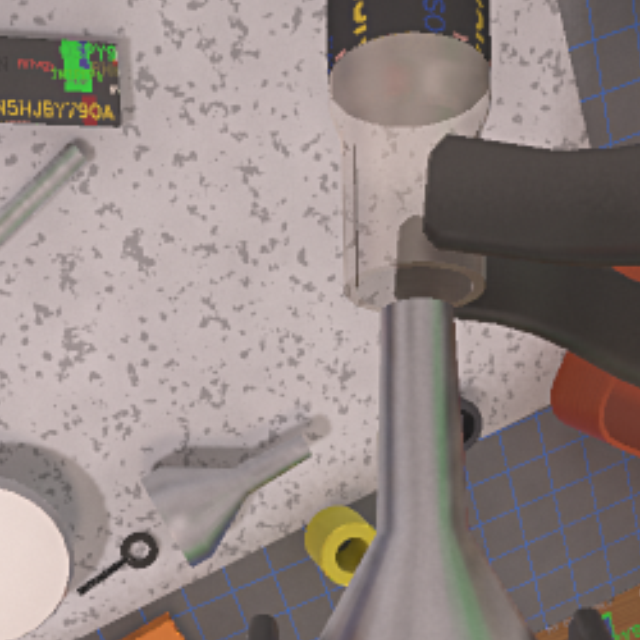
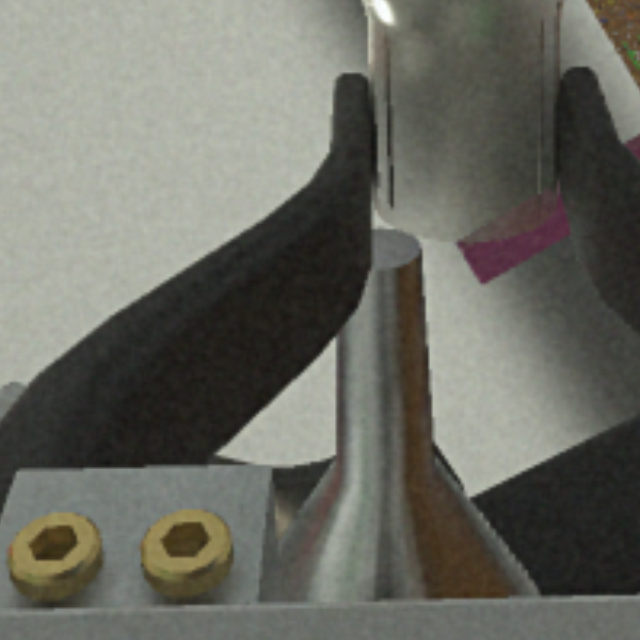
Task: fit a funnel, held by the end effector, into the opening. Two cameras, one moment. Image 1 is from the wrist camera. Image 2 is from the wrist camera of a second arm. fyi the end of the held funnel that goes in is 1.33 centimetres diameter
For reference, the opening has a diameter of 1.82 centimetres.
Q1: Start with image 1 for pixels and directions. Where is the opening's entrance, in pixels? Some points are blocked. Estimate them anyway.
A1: (414, 289)
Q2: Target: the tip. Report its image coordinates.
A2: (417, 311)
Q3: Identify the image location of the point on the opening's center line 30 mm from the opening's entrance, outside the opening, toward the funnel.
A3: (419, 480)
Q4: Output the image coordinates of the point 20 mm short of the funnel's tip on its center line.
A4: (420, 448)
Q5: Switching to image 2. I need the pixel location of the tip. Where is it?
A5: (378, 248)
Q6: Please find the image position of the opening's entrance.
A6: (464, 199)
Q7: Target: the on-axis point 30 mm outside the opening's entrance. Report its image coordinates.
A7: (466, 408)
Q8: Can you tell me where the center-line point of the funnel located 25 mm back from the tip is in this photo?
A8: (383, 417)
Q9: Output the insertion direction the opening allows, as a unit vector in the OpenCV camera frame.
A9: [-0.03, -0.94, -0.34]
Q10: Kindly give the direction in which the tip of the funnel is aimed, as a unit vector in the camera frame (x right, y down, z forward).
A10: [-0.03, -0.94, -0.34]
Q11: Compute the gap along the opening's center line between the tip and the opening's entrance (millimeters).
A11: 7 mm
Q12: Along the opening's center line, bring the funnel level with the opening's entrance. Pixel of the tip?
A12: (376, 195)
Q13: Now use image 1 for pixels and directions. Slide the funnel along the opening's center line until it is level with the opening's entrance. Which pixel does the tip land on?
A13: (416, 262)
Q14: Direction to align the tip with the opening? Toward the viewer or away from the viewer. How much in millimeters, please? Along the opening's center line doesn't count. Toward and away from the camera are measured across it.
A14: Away, 11 mm
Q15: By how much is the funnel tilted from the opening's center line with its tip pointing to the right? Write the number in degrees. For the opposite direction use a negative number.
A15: 0
